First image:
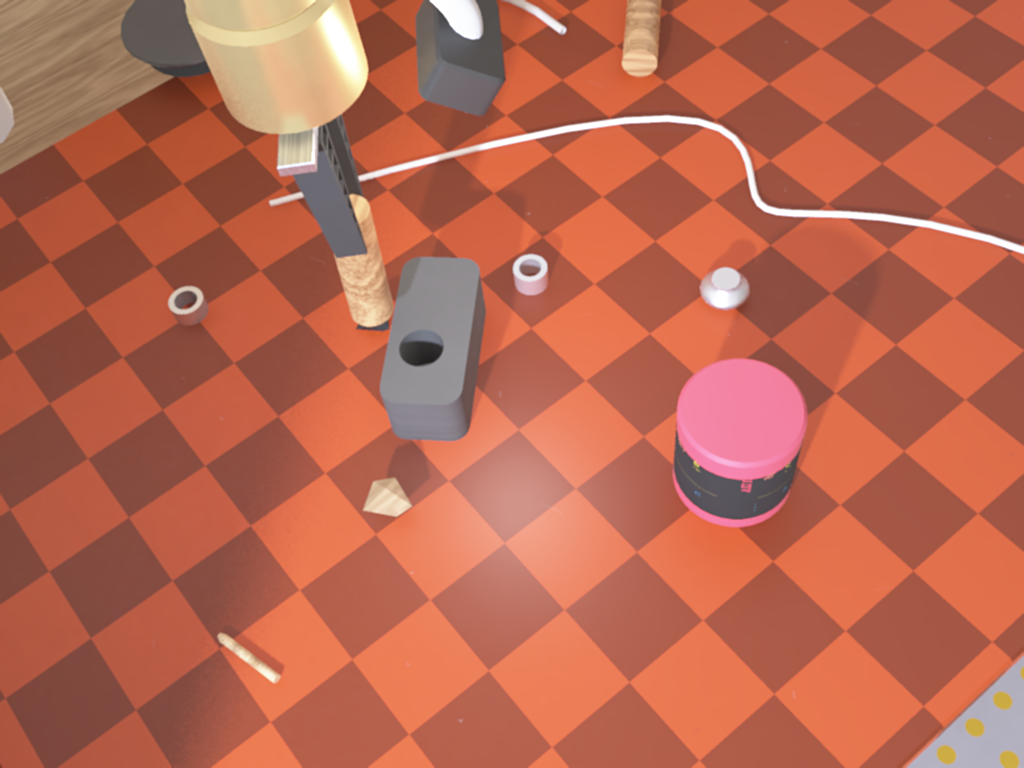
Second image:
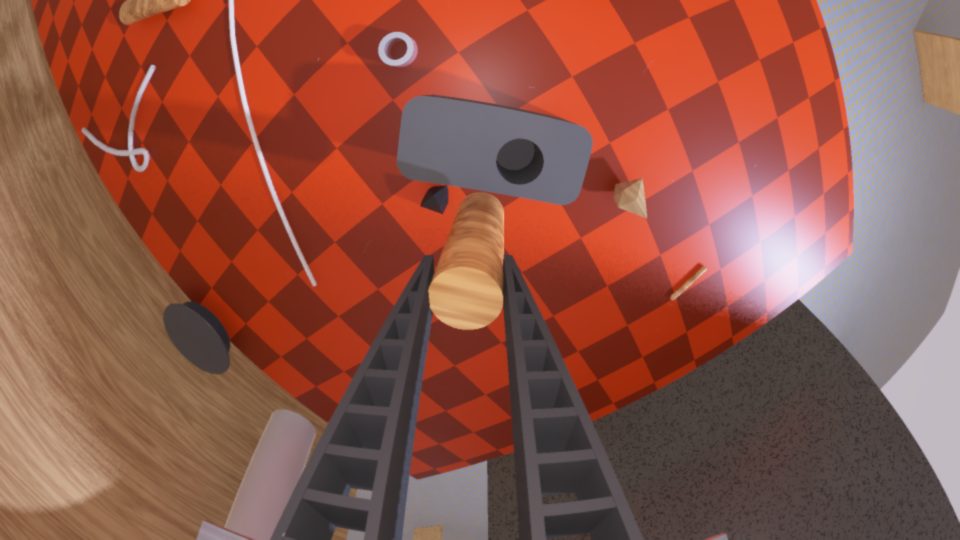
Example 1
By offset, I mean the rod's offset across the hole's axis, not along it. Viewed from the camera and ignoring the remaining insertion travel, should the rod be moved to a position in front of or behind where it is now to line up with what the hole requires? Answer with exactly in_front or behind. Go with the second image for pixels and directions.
in_front
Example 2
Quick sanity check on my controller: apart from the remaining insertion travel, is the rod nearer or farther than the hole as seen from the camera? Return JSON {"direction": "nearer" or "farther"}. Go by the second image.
{"direction": "farther"}
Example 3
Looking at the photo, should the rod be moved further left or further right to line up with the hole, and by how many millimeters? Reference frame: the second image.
Further right, 26.1 mm
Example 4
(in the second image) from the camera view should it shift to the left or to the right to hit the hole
to the right
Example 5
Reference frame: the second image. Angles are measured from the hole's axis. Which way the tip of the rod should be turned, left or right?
It should be turned to the left.
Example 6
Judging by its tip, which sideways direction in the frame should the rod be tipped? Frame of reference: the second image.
Left
